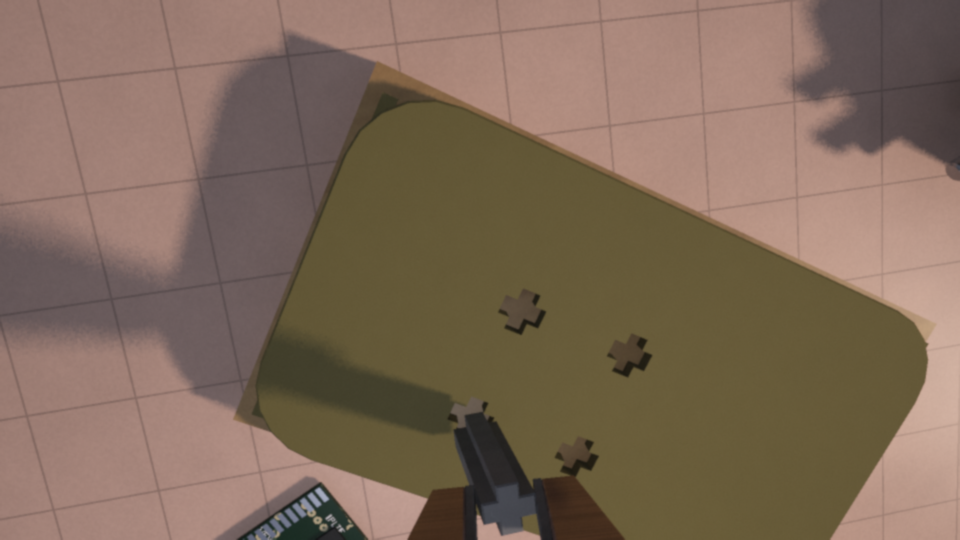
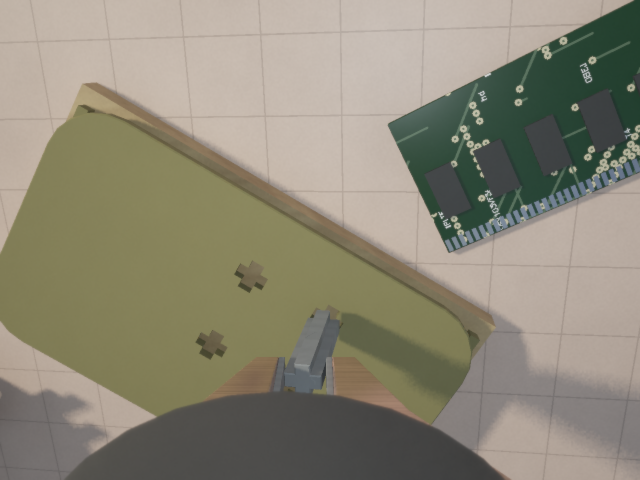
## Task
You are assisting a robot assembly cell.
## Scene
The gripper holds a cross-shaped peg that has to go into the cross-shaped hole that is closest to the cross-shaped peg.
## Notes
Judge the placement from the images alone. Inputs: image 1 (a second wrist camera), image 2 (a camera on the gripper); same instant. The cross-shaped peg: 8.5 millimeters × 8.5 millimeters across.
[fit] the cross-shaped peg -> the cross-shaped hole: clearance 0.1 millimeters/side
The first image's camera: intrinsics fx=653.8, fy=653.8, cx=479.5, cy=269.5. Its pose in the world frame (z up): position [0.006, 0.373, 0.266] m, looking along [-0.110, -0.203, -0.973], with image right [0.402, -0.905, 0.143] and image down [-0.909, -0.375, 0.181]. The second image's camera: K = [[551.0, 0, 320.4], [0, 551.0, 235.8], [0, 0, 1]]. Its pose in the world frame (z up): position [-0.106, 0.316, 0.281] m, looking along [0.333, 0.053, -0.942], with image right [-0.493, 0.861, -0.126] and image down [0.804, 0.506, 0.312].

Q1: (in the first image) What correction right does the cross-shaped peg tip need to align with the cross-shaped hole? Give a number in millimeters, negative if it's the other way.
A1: -0.3
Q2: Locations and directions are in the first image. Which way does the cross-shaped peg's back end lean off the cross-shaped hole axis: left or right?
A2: right
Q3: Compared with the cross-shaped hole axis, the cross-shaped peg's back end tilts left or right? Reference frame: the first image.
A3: right
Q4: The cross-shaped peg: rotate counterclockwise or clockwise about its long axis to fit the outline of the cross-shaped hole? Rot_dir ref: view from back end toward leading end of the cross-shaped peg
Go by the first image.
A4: clockwise
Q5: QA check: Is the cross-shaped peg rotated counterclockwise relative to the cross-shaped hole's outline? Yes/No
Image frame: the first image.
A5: Yes
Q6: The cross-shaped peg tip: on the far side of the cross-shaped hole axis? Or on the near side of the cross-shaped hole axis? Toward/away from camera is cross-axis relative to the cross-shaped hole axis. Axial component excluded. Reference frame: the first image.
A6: far side
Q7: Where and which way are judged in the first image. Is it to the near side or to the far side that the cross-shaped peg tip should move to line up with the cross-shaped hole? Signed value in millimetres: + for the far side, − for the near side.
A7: -0.9
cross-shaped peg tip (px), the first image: x=475, y=433
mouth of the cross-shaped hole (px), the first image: x=471, y=418
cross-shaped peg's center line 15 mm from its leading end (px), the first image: x=491, y=469
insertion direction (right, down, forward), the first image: [-0.11, -0.25, 0.96]
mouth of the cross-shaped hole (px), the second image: x=326, y=320
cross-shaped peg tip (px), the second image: x=323, y=324
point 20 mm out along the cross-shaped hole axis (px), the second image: x=320, y=353
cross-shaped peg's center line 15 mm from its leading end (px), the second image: x=313, y=352
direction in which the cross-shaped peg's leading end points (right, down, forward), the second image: [0.18, -0.31, 0.94]
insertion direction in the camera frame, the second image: [0.09, -0.25, 0.96]
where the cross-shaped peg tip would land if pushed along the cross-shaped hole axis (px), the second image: x=325, y=317
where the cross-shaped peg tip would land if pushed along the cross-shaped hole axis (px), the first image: x=473, y=422
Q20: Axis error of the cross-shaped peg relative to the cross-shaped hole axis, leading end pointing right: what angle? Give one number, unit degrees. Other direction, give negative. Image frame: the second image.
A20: 4
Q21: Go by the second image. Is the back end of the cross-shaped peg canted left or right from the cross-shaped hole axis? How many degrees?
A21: 4° left
